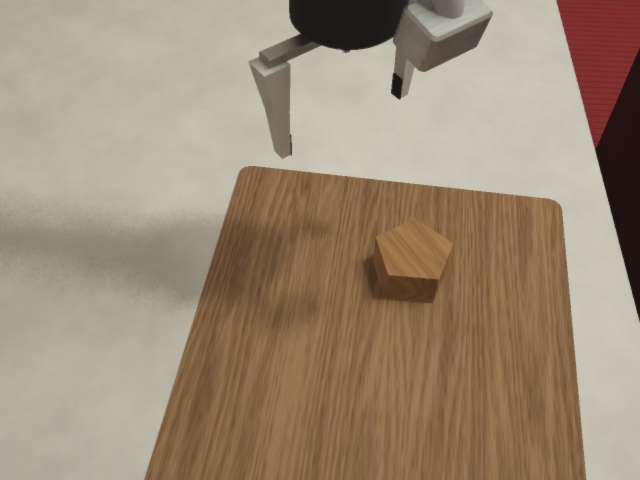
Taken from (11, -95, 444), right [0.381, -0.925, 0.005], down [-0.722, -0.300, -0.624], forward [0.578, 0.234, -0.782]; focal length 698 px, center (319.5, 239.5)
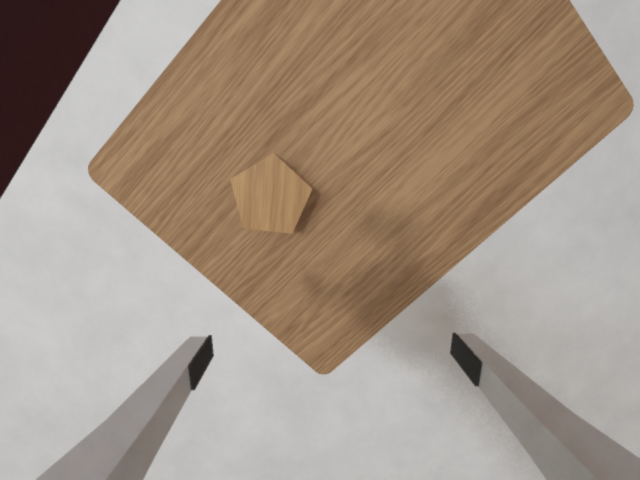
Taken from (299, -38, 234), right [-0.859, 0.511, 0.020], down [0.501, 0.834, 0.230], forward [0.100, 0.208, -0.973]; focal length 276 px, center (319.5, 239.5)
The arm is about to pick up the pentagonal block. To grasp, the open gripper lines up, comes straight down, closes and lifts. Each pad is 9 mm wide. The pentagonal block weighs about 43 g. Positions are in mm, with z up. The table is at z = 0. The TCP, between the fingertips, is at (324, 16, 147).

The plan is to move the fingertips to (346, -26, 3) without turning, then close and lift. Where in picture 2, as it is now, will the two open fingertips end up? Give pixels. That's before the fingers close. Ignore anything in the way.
(222, 215) and (324, 215)

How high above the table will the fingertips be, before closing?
3 mm

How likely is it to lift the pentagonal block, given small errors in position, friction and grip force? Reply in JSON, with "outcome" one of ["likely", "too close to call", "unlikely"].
{"outcome": "likely"}

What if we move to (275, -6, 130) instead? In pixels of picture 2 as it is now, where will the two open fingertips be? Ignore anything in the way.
(300, 213) and (520, 213)
